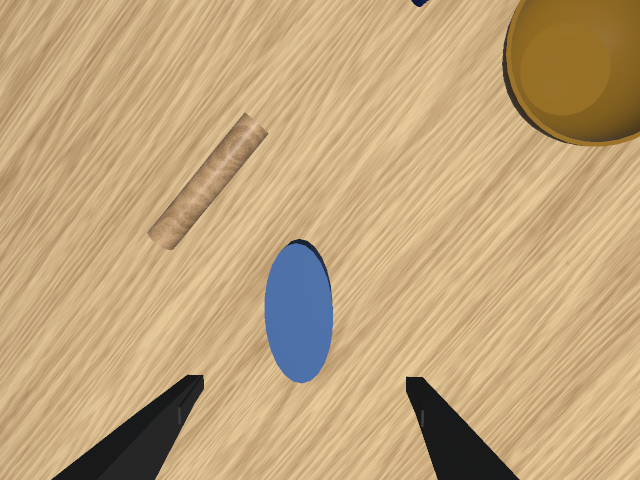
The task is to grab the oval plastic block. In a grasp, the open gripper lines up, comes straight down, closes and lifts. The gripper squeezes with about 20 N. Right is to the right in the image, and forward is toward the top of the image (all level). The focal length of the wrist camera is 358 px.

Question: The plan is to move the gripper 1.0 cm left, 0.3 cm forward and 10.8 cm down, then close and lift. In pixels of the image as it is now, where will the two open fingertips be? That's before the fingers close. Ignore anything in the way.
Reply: [239, 308] and [362, 309]

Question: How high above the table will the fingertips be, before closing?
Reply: 1.8 cm

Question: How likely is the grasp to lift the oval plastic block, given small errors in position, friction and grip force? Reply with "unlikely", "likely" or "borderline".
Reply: likely

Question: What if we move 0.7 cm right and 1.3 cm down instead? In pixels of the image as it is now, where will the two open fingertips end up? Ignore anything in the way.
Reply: [227, 369] and [414, 370]

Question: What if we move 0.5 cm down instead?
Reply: [207, 376] and [403, 378]
